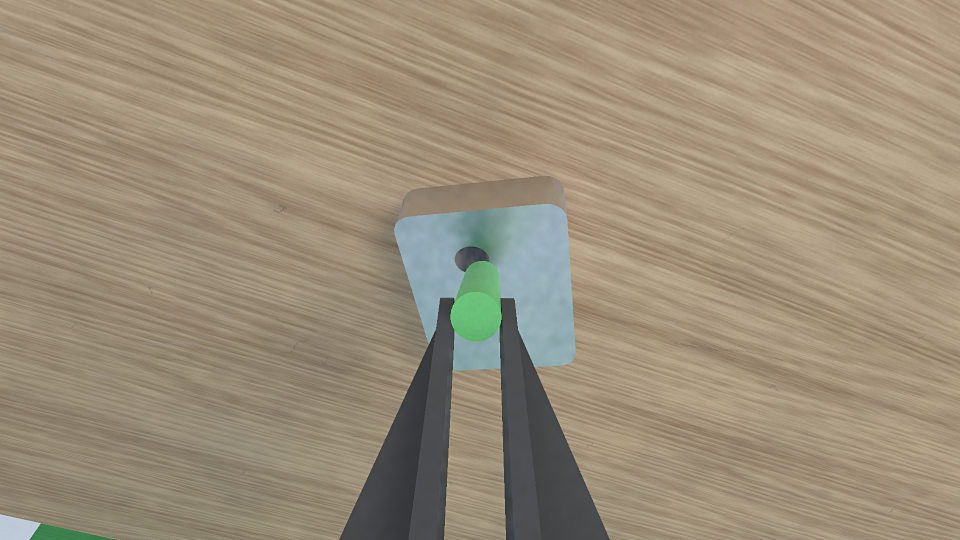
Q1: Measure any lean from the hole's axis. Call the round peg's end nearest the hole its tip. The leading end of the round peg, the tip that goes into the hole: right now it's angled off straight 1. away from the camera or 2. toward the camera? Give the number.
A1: 1

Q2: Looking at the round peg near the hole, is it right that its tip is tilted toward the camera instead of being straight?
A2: No

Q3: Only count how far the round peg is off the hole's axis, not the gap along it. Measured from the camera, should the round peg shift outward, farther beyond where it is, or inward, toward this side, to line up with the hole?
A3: Inward

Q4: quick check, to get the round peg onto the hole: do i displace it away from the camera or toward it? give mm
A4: toward the camera, 1.8 mm

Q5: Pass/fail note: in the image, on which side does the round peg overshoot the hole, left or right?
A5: Right
